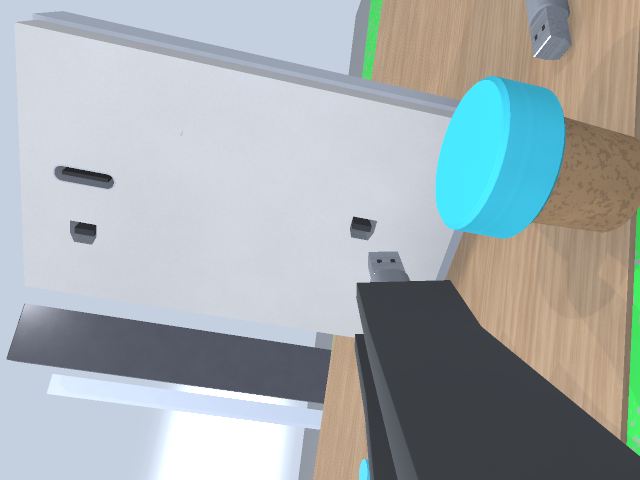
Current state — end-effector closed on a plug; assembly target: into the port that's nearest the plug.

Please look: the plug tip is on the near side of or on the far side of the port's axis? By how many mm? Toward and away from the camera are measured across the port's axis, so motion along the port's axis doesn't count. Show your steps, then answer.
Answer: Tip at (382, 263), port at (362, 228)
Gap along the axis ≈ 35.5 mm
Pushed straight in, it lands at (365, 212)
Its miss has a component of 15.0 px to the near side
Scale that way ≈ 2.64 px/mm
Offset = 15.0 / 2.64 = 5.7 mm
Final answer: 5.7 mm to the near side
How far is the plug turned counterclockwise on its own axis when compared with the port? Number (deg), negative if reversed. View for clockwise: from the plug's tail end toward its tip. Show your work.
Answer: Across its tip, its midline runs from (367, 263) to (396, 262)
Matched to the port, that would run from (368, 260) to (396, 265)
So it's rolled about 13° counterclockwise
Final answer: 13
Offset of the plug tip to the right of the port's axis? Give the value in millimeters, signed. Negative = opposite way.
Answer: 2.8
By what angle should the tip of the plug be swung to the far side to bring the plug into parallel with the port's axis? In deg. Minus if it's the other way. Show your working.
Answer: Tip at (382, 263)
10 mm back along its center line: (387, 281)
If it were straight, that would be at (388, 281)
The difference has a component of 0.7 px to the near side
At about 3.29 px/mm, that's 0.7 / 3.29 = 0.2 mm
Its tail end leans asin(0.2 / 10) = 1° that way, so its tip points to the far side
Final answer: -1
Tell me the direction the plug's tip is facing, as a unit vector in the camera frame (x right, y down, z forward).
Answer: [-0.02, -0.42, 0.91]
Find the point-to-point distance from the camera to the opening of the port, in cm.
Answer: 17.3 cm
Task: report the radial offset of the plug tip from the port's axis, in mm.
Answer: 6.3
